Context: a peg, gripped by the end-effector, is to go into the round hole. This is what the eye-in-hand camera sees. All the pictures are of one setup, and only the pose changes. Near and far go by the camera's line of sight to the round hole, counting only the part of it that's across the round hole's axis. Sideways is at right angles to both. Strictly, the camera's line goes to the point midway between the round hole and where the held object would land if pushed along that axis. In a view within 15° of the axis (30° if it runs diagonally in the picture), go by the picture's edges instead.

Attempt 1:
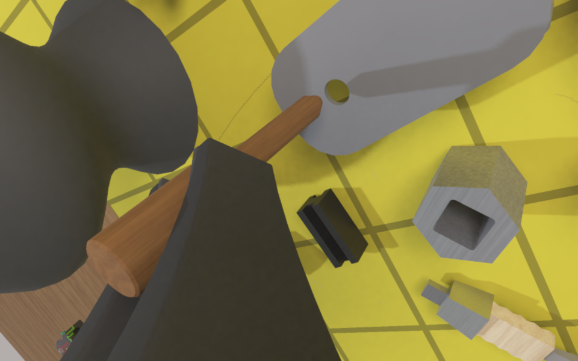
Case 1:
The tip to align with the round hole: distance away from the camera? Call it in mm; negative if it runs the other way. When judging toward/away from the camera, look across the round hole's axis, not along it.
-2
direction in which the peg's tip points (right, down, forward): [0.55, -0.53, 0.64]
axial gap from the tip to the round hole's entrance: 7 mm

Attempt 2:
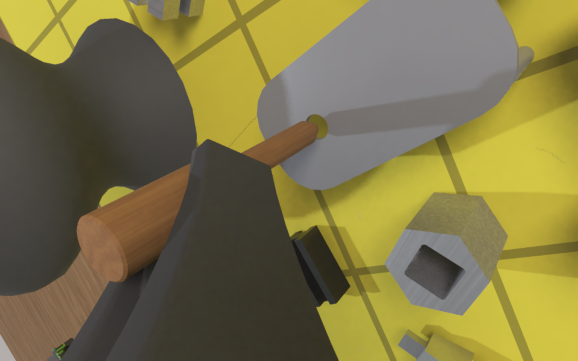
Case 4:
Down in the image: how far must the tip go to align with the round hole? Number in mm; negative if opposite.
0
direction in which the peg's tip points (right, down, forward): [0.55, -0.38, 0.74]
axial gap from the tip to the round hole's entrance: 2 mm

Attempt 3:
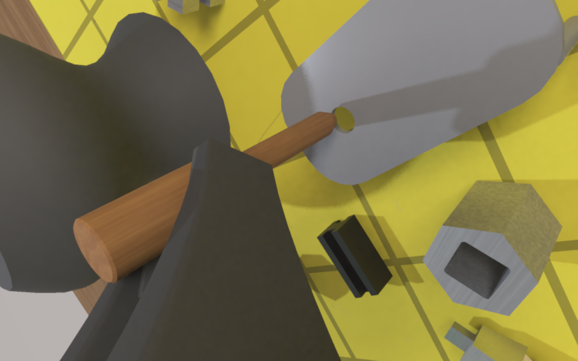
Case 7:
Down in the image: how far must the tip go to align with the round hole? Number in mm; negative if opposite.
2
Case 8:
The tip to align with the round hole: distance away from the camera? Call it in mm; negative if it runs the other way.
-2
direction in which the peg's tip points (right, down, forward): [0.65, -0.42, 0.64]
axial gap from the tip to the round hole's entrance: 1 mm

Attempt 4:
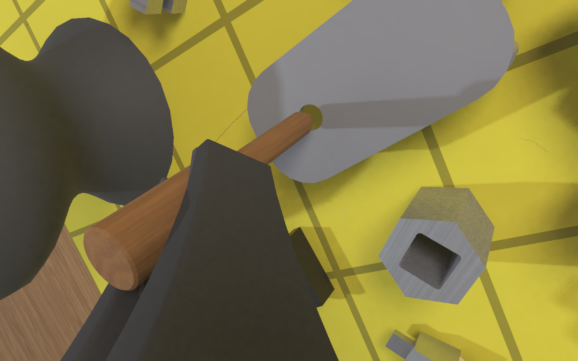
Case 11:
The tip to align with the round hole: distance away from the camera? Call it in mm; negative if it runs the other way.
0
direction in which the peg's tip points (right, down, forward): [0.51, -0.44, 0.74]
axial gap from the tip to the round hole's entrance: 1 mm

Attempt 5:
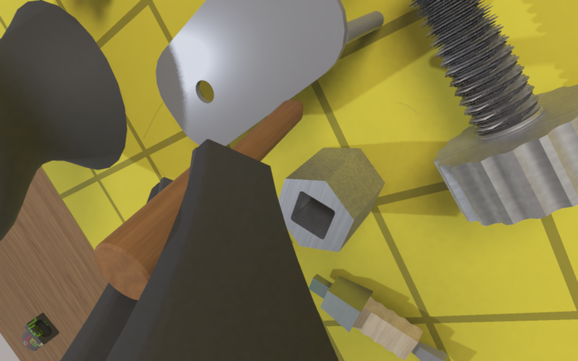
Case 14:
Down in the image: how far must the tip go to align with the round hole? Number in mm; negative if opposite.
-16
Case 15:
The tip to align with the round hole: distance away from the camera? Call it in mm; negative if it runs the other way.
31
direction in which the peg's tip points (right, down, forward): [0.44, -0.53, 0.73]
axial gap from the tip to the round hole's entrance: 0 mm

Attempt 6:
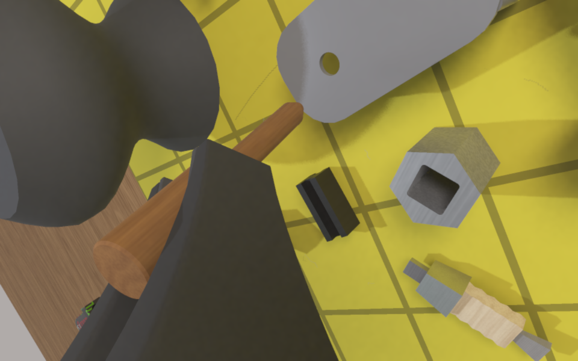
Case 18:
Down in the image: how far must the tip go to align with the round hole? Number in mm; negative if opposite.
-8
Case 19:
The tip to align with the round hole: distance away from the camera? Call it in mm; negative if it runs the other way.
2
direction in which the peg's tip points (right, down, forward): [0.44, -0.52, 0.73]
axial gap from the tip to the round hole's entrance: 26 mm

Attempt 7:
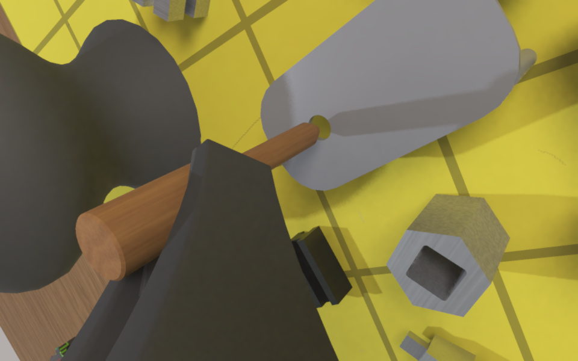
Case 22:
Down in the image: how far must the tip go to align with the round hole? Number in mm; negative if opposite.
0
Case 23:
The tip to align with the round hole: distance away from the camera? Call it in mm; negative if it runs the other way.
0
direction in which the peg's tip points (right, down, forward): [0.56, -0.37, 0.74]
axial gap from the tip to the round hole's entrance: 3 mm

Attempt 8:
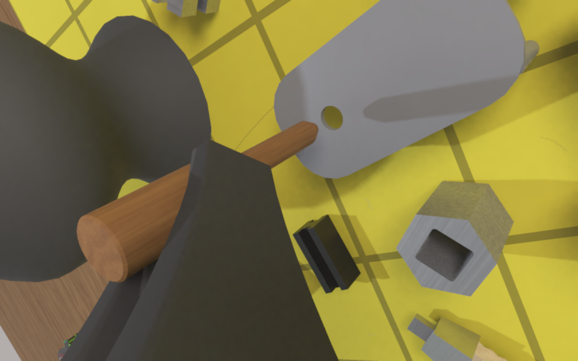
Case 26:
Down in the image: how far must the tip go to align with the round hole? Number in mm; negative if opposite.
0
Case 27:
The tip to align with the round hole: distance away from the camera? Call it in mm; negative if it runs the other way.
0
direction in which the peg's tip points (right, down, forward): [0.55, -0.38, 0.74]
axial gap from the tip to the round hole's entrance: 11 mm
